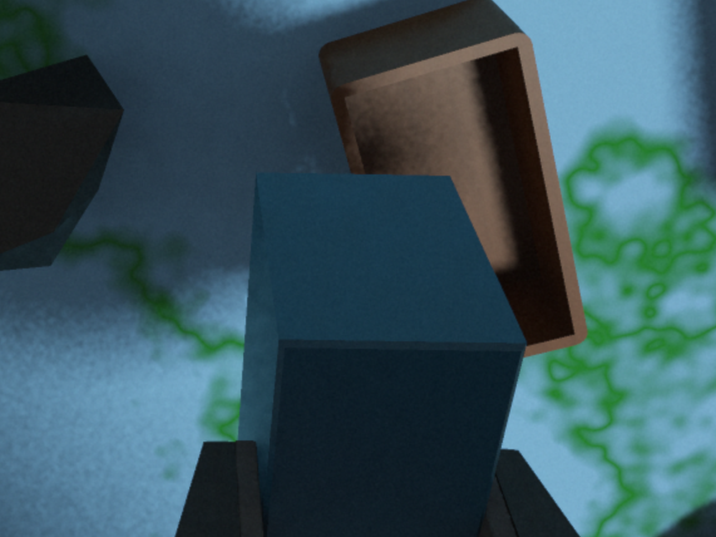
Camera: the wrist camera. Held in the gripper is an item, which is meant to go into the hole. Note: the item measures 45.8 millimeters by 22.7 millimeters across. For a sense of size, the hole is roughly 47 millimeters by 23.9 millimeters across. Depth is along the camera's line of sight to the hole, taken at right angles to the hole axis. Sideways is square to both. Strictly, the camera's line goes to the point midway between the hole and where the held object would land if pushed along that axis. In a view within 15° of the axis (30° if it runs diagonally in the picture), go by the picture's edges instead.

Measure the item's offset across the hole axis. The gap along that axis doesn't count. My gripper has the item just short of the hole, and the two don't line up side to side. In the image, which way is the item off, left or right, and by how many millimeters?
Left, 21.3 mm
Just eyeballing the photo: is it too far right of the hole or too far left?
It's too far left.
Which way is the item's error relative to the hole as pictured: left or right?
Left
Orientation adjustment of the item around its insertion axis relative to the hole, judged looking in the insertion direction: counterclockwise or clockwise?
counterclockwise
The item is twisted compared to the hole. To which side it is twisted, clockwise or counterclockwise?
Clockwise
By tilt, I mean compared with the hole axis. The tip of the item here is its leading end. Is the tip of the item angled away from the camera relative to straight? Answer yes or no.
no
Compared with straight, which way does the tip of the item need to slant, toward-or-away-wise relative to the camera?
Away from the camera
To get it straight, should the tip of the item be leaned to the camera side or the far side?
Lean it 7° to the far side.
